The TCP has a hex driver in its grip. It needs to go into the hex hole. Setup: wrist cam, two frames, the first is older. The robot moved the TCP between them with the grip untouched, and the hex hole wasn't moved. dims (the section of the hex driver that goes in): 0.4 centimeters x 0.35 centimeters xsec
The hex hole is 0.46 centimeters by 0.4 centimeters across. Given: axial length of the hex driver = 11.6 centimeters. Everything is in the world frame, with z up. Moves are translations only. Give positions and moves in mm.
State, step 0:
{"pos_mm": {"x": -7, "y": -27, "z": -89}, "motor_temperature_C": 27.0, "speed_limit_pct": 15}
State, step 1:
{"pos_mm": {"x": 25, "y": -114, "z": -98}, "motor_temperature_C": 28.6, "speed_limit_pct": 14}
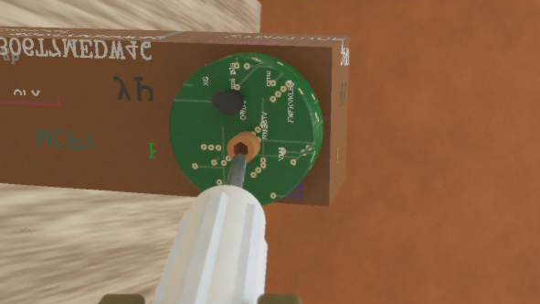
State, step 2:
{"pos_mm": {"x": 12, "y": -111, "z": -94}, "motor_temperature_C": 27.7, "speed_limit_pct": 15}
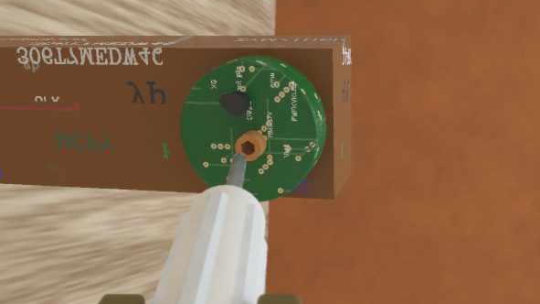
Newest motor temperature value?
27.7 C
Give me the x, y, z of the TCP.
{"x": 12, "y": -111, "z": -94}
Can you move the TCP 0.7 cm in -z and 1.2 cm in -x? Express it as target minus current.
{"x": -12, "y": 0, "z": -7}
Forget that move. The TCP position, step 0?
{"x": -7, "y": -27, "z": -89}
